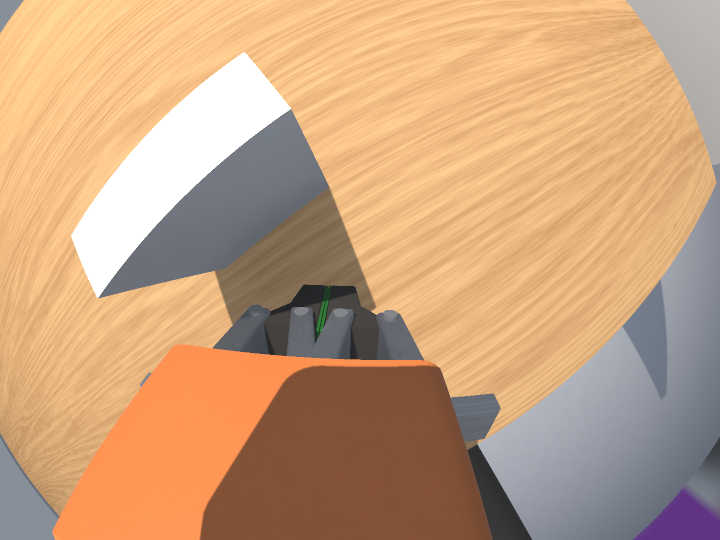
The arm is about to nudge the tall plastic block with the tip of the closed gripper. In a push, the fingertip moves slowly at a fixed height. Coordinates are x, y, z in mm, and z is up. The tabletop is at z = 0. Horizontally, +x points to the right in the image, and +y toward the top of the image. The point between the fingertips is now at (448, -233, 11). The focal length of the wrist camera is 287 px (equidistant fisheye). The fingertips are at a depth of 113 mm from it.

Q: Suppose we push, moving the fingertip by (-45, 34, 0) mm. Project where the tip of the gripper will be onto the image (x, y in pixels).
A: (222, 220)

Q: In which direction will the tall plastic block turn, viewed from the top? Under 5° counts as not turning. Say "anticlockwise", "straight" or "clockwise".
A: clockwise

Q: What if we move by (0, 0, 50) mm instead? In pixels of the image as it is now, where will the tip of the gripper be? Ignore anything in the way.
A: (309, 347)
